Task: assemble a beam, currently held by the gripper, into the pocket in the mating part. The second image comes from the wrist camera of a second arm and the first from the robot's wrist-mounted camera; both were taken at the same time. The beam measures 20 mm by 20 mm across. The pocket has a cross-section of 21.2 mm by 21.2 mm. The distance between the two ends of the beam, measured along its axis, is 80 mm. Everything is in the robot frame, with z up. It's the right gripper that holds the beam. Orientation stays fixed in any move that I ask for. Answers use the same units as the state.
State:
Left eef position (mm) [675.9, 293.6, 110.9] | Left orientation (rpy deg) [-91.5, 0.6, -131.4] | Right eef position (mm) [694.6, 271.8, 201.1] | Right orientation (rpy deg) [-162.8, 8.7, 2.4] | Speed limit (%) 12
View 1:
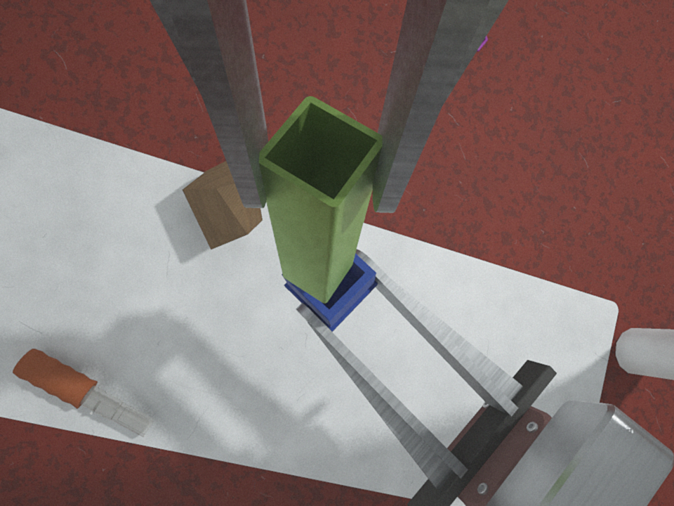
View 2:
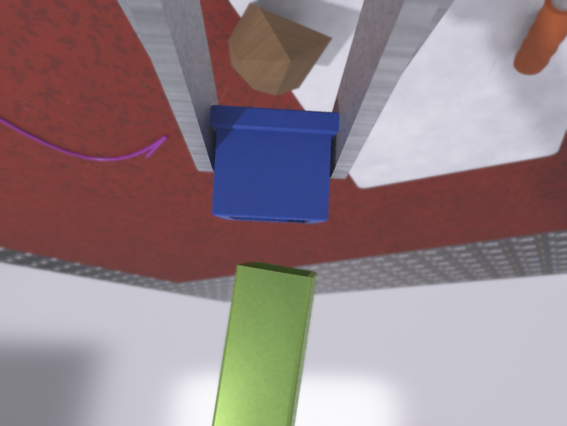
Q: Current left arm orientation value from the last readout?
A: [-91.5, 0.6, -131.4]
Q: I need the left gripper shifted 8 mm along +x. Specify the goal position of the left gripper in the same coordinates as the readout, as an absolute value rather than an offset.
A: [683.9, 293.6, 110.9]
